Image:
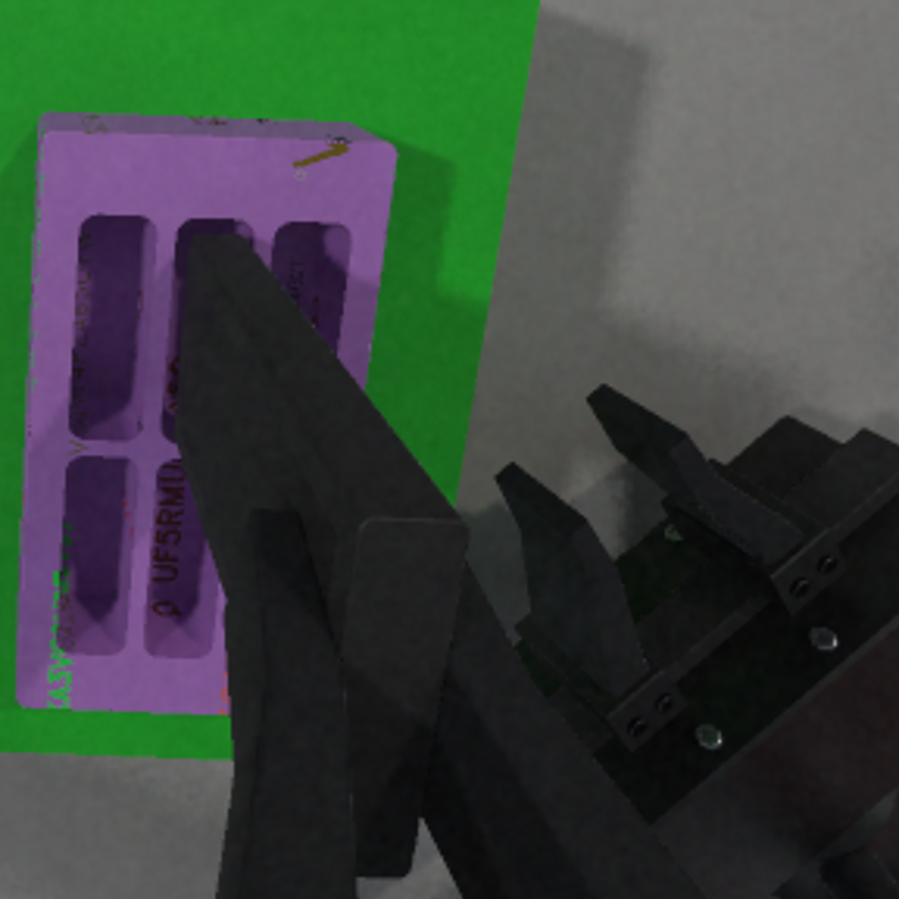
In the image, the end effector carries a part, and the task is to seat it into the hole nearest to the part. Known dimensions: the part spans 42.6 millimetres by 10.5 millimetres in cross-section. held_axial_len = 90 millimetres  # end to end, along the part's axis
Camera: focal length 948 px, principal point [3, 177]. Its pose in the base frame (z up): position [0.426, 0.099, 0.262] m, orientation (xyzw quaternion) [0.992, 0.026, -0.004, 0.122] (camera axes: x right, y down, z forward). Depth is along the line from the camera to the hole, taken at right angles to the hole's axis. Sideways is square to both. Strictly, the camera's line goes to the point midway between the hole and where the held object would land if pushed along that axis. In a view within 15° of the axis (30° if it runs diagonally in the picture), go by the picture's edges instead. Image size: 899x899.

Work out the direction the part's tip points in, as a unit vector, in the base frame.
[0.00, 0.00, -1.00]
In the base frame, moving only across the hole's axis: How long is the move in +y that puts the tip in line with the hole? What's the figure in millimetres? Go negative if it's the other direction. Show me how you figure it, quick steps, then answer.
Move right ≈ 0.0 mm, along [0.87, 0.49, 0.00]
Move away from the camera ≈ 0.0 mm, along [0.49, -0.87, 0.00]
y: 0.0 × 0.49 + 0.0 × -0.87 = 0.0 mm
=> 0.0
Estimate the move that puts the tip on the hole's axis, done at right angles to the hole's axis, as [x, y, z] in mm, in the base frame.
[0.0, 0.0, 0.0]
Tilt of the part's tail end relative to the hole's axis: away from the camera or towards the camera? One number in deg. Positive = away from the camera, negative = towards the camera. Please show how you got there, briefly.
If it were straight, the part would be seen about 26° from end-on
It's seen about 26° from end-on
Its tail end leans 26 - 26 = 0°
=> 0
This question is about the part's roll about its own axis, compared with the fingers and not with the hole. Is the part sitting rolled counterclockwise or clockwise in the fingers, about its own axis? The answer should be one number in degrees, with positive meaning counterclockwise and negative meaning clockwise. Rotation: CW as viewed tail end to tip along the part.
0
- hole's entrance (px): [206, 334]
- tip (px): [209, 340]
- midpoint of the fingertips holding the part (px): [328, 569]
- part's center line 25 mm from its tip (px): [238, 402]
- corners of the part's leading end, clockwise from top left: [190, 232], [247, 234], [226, 442], [172, 440]
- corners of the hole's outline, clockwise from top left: [177, 217], [256, 220], [233, 445], [159, 442]
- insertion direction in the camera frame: [0.01, -0.24, 0.97]
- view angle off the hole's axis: 26°
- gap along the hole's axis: 2.6 mm
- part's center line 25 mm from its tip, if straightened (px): [238, 402]
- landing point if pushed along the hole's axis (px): [206, 334]
